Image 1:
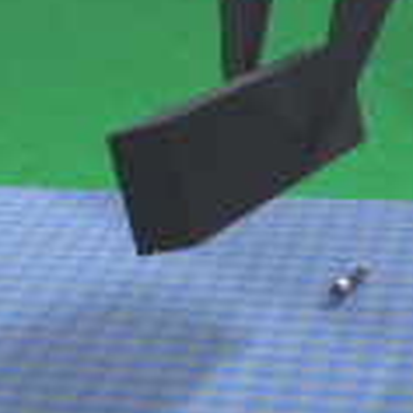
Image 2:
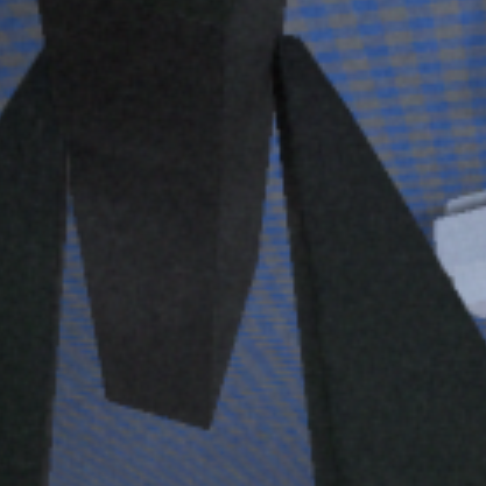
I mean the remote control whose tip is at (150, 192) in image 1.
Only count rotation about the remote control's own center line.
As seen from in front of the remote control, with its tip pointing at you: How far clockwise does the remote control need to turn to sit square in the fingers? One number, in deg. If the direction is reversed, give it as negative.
16
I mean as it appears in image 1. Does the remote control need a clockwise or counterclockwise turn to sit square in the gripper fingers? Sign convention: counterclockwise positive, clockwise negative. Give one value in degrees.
-16
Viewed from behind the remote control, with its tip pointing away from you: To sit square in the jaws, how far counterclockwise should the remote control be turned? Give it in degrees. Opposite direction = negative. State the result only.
16
